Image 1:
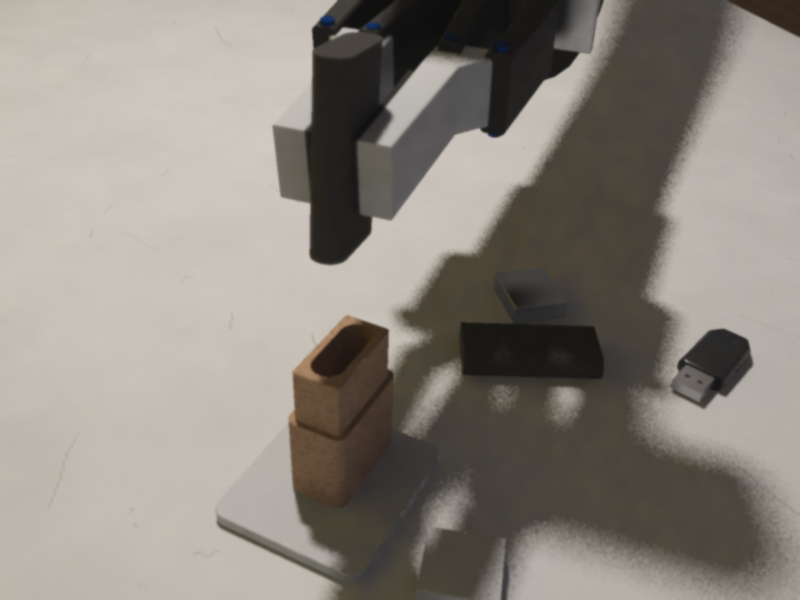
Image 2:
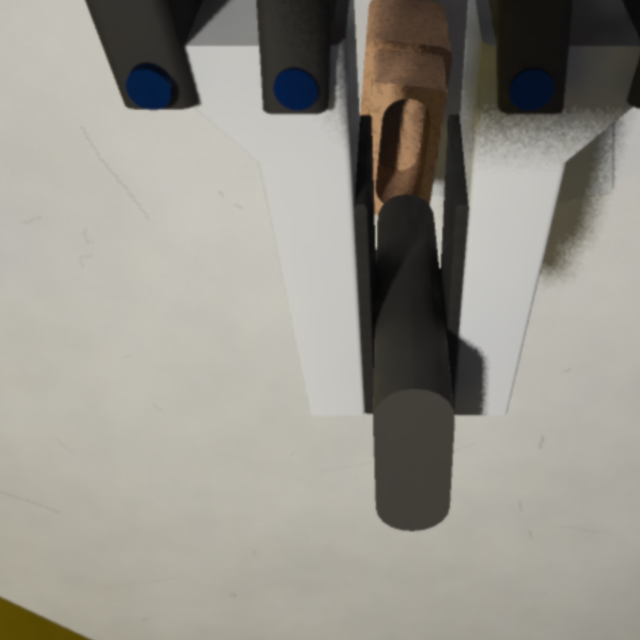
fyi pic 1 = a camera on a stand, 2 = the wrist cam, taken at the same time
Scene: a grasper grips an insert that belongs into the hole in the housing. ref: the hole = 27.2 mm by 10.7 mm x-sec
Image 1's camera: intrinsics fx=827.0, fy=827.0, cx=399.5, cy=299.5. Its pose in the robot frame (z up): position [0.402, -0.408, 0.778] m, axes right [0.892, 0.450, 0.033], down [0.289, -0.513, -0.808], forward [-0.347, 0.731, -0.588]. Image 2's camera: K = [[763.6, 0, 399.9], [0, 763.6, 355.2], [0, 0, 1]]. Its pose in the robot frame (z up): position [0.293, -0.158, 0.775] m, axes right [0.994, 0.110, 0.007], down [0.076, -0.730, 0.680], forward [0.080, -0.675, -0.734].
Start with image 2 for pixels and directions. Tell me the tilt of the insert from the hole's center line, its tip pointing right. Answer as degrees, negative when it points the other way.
0
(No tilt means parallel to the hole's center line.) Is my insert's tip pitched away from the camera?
Yes.
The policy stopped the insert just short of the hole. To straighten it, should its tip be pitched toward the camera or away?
Its tip should be pitched toward the camera.
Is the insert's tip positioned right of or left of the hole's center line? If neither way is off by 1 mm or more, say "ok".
ok
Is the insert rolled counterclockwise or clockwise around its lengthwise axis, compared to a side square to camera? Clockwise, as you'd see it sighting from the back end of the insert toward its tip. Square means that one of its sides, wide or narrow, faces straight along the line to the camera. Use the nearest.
clockwise
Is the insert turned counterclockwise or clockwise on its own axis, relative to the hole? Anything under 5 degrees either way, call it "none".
counterclockwise
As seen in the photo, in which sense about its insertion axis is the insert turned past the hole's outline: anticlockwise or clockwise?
anticlockwise
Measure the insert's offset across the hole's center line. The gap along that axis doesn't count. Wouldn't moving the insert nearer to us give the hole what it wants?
Yes
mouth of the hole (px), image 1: [342, 349]
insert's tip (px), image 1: [341, 242]
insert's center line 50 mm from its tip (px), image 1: [348, 60]
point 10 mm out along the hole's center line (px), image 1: [342, 323]
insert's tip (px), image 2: [405, 259]
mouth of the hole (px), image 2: [402, 156]
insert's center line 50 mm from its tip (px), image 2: [412, 445]
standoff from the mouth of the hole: 38.5 mm
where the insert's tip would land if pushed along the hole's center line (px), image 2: [403, 159]
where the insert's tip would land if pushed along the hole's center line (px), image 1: [342, 351]
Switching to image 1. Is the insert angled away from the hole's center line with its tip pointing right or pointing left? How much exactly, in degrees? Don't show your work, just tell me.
left, 2 degrees
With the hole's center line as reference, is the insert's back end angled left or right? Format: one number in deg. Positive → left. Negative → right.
-2
